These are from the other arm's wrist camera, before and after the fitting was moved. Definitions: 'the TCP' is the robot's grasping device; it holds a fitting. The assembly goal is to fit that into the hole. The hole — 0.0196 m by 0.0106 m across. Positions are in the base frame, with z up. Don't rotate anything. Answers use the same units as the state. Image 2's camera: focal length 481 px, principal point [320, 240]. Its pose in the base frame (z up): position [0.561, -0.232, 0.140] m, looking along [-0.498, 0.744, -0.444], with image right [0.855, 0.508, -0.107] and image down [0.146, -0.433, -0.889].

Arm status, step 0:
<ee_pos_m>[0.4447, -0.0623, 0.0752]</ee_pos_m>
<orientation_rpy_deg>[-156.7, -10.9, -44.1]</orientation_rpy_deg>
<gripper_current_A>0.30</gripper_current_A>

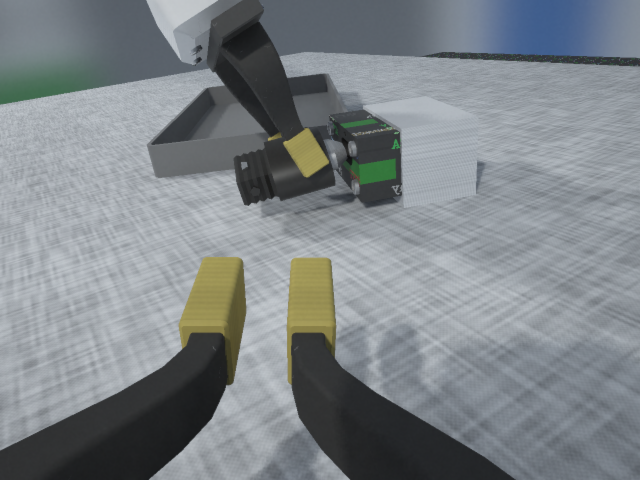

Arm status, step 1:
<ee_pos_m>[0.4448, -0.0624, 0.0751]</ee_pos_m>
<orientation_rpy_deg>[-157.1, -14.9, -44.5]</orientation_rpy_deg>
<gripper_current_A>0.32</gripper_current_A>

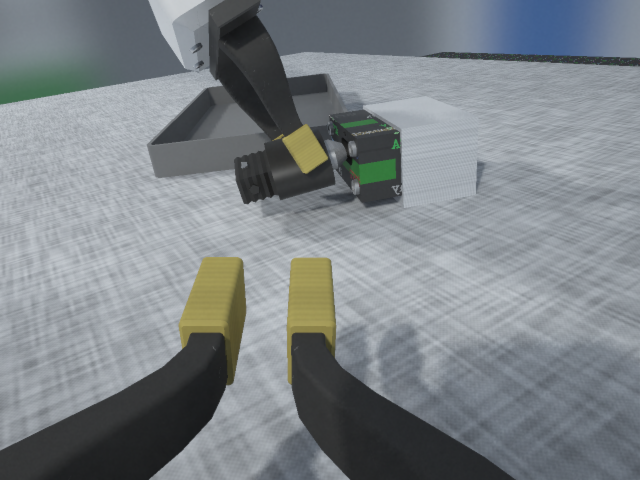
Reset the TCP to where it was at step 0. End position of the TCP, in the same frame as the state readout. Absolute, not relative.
[0.4447, -0.0623, 0.0752]
